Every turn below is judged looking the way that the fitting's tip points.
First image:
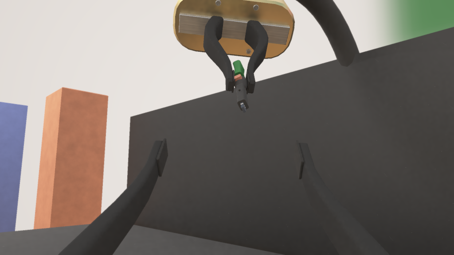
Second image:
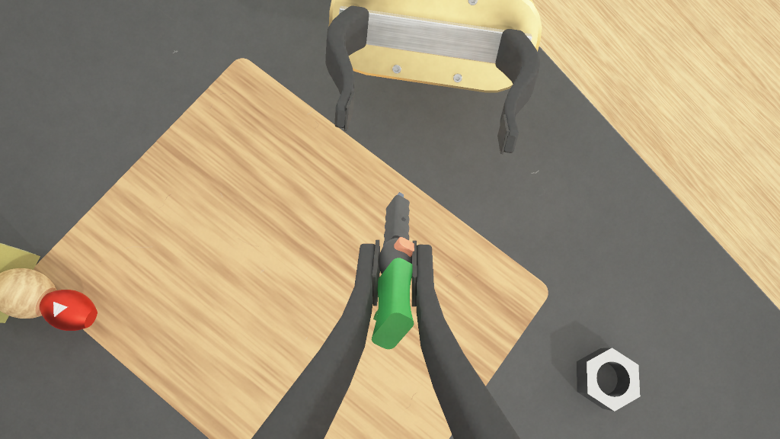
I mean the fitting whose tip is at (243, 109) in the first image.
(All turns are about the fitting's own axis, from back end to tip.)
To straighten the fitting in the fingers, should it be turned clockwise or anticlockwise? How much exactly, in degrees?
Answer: anticlockwise, 32 degrees
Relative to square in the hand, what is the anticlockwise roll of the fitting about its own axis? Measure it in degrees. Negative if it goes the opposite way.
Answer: -32
